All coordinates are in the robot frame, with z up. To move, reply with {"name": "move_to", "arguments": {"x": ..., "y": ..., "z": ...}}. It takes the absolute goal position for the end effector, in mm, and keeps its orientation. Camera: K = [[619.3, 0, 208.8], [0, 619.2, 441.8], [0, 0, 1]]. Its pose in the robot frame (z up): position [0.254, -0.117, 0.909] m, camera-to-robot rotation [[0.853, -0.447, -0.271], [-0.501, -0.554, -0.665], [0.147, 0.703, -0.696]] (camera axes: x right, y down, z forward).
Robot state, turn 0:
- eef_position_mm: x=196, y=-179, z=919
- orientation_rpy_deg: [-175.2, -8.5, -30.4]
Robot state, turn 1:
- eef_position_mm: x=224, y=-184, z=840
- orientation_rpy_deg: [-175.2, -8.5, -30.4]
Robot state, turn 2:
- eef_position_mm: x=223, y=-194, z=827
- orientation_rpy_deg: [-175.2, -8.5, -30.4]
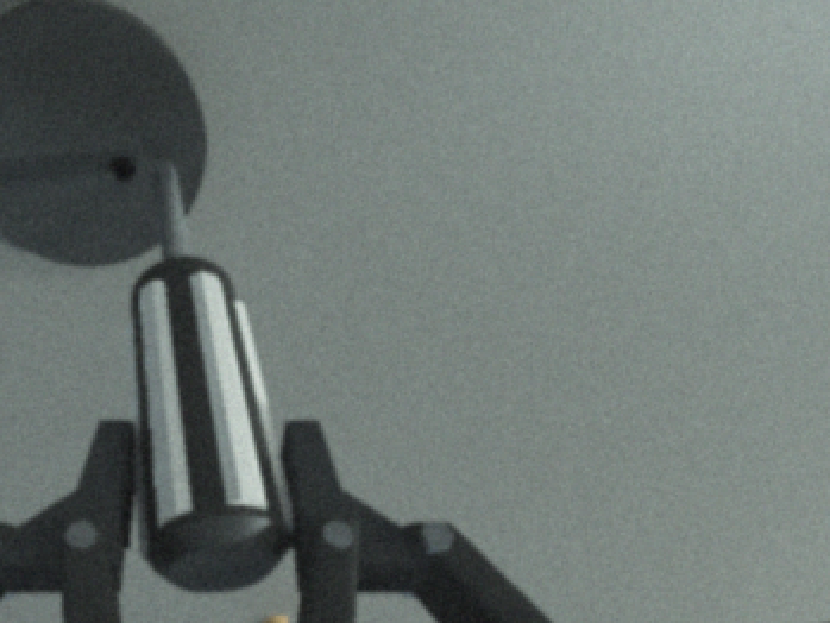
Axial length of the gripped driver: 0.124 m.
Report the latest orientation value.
[-175.2, -8.5, -30.4]

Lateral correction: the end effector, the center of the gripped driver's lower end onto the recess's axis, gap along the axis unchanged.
{"name": "move_to", "arguments": {"x": 212, "y": -190, "z": 827}}

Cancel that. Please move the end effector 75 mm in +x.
{"name": "move_to", "arguments": {"x": 298, "y": -194, "z": 827}}
